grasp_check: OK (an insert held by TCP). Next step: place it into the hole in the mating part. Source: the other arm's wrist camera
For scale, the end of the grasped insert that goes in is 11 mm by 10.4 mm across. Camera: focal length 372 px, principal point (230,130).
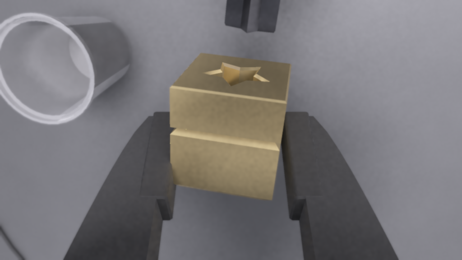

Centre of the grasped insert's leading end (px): (250,27)
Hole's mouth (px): (237,73)
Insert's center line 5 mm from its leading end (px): (253,3)
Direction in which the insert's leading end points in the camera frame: [-0.11, 0.87, 0.47]
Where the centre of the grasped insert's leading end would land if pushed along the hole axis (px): (245,77)
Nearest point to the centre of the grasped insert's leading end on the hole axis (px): (241,24)
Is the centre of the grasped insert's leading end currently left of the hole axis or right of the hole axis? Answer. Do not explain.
Right
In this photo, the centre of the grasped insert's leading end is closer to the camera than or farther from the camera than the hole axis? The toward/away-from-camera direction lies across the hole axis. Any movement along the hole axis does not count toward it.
Closer
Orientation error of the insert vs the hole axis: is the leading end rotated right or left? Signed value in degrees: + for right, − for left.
-2.3
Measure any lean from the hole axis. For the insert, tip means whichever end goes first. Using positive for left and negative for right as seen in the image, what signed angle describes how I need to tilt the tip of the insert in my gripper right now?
-2.3°
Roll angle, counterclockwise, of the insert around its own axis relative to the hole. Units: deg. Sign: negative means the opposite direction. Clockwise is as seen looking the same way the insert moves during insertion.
-0.5
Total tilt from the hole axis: 2.3°
